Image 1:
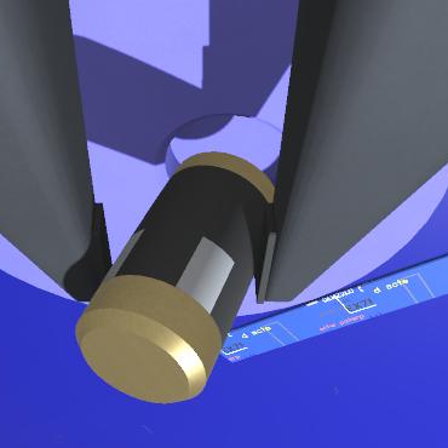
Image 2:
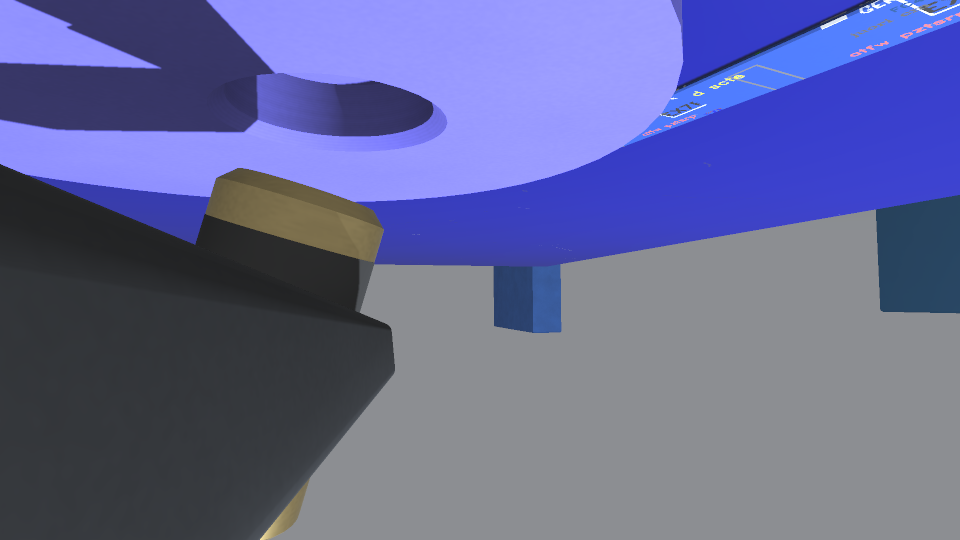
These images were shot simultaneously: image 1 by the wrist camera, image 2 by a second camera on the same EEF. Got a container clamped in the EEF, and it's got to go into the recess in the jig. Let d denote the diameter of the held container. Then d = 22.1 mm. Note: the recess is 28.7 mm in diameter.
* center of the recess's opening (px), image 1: [230, 173]
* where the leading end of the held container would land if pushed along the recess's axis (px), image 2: [309, 109]
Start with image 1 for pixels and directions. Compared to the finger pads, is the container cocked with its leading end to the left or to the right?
right
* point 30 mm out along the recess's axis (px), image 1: [222, 282]
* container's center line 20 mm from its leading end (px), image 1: [191, 259]
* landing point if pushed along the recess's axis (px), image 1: [231, 156]
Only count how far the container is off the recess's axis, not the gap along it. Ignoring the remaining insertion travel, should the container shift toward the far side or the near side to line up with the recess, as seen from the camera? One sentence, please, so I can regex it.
It should shift toward the far side.
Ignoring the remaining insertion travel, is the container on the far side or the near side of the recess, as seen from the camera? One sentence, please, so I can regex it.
It is on the near side.
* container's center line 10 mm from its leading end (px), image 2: [286, 262]
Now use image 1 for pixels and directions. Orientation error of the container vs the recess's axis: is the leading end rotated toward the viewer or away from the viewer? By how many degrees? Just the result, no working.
5° away
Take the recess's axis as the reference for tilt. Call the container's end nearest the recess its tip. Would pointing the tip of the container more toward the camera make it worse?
No
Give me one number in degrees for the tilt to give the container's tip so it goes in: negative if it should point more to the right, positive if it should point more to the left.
+16°
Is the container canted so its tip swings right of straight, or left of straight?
Right
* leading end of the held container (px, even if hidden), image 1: [228, 192]
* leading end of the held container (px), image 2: [308, 191]
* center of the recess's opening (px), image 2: [333, 120]
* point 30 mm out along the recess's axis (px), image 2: [331, 329]
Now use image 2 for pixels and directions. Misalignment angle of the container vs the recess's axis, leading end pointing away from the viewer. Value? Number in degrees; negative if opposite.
-7
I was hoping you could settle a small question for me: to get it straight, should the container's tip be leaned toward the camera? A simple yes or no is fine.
No
